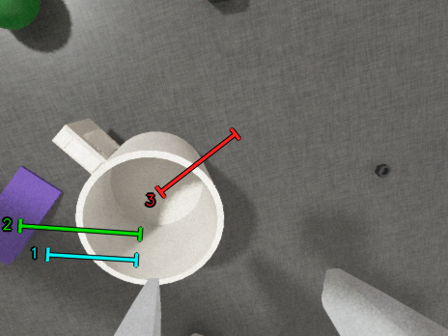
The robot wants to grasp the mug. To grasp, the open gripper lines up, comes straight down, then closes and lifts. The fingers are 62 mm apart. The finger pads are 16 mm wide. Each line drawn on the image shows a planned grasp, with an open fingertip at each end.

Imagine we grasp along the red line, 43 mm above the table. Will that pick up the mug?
Yes
